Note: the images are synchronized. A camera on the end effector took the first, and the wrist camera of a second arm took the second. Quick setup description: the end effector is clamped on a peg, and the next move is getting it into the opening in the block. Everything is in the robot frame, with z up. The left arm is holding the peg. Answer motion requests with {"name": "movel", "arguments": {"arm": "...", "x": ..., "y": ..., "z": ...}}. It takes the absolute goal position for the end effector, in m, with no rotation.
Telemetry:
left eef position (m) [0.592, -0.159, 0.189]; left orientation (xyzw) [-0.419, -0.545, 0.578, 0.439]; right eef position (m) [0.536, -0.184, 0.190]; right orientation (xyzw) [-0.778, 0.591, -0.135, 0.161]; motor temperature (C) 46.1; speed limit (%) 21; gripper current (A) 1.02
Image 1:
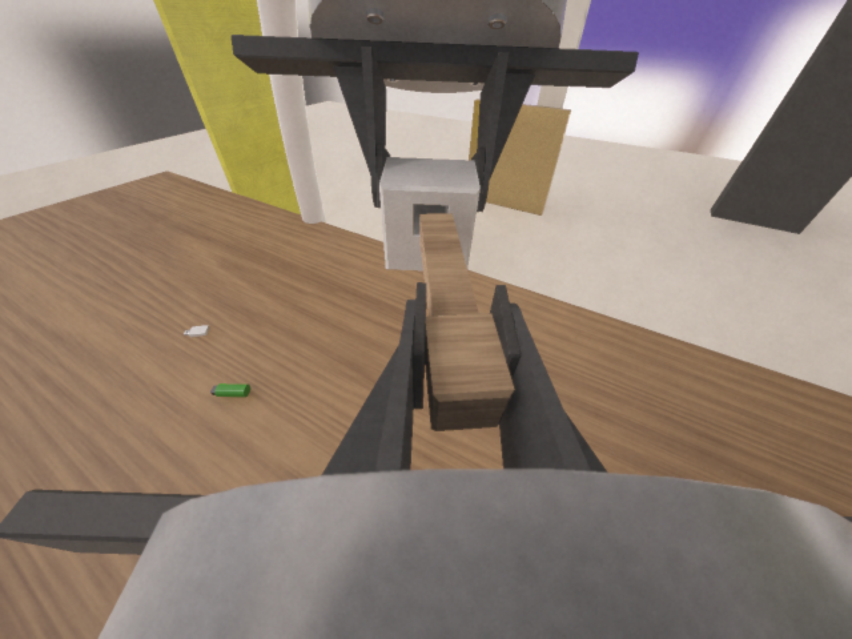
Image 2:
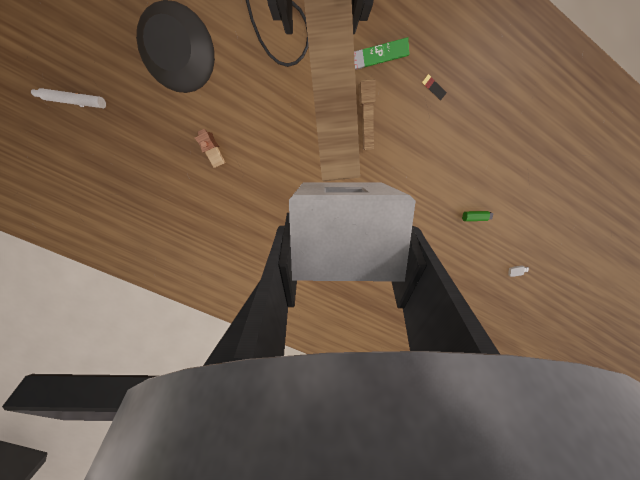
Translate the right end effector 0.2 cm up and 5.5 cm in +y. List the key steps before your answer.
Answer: Now at [0.536, -0.184, 0.190]
Move by [0.000, 0.055, 0.002]
x: 0.536 + 0.000 = 0.536
y: -0.184 + 0.055 = -0.129
z: 0.190 + 0.002 = 0.192
Answer: {"name": "movel", "arguments": {"arm": "right", "x": 0.536, "y": -0.129, "z": 0.192}}
